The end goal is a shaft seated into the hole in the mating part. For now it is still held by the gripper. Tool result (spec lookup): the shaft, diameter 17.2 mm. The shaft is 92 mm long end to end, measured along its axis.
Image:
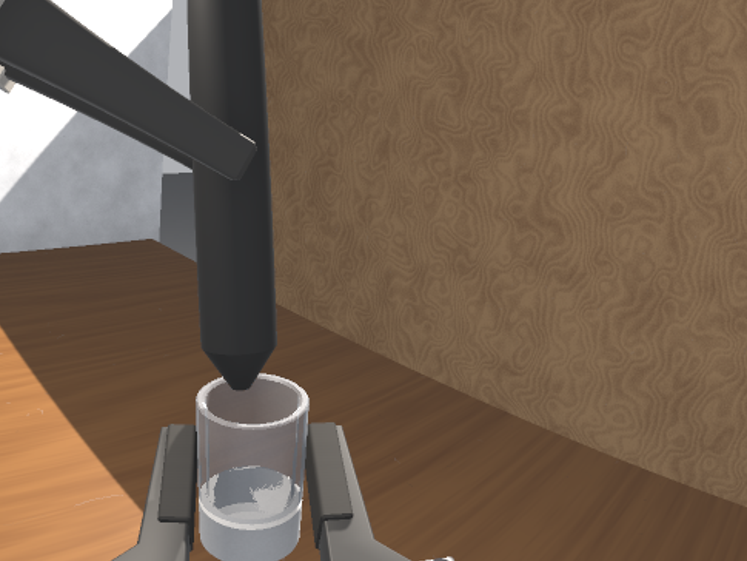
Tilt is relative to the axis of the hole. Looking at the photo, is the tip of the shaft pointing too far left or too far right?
It's pointing too far right.

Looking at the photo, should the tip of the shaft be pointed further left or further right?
It should be pointed further left.

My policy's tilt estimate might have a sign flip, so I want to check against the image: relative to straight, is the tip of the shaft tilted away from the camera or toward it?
The tip is tilted toward the camera.

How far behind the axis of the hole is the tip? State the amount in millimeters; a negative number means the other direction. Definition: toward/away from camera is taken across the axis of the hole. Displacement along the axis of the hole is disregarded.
-0.5
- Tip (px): x=240, y=387
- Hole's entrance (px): x=252, y=398
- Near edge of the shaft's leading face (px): x=240, y=390
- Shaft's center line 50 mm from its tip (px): x=231, y=168
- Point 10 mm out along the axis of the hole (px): x=253, y=360
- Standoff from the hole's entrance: 3.1 mm
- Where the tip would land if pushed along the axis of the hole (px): x=240, y=399
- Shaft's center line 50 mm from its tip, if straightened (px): x=242, y=171
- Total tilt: 11°
